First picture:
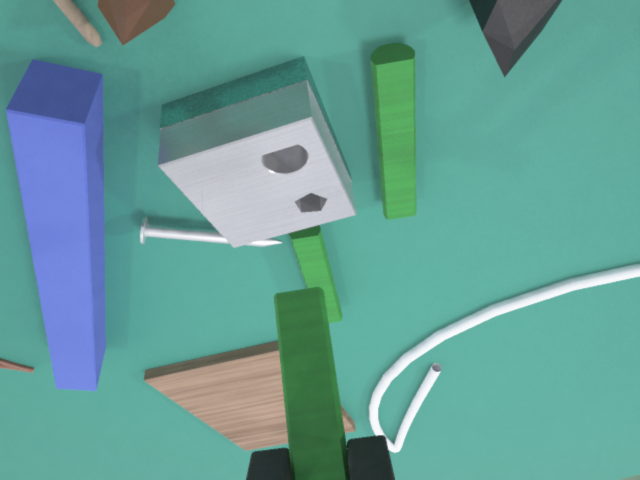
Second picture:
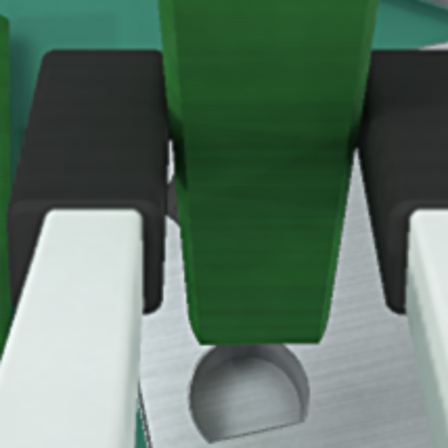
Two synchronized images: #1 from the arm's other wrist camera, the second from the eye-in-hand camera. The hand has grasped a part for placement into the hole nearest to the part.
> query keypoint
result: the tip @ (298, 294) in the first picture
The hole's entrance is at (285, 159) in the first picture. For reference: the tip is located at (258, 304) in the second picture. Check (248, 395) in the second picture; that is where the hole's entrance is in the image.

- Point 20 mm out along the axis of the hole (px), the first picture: (289, 210)
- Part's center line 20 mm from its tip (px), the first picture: (308, 369)
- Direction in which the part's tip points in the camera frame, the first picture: [-0.13, -0.89, 0.44]
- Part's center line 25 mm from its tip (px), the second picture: (261, 207)
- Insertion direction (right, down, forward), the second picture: [0.00, 0.39, 0.92]
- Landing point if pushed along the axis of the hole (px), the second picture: (246, 383)
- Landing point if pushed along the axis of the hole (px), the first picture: (286, 161)

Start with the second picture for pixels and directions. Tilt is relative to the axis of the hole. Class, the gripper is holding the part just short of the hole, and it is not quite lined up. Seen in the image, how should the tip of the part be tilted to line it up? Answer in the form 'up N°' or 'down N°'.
up 6°

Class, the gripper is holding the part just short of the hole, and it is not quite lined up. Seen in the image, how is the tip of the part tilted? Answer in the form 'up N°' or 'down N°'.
down 6°

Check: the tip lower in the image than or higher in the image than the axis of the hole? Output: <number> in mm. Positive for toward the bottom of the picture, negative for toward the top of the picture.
-1.3

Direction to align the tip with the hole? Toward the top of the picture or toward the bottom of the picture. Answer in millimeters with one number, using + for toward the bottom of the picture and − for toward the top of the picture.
1.3

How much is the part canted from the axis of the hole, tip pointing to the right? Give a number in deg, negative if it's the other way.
1

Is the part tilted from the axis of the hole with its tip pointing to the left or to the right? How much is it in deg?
1 degree right

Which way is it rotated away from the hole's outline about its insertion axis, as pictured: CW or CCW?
CW
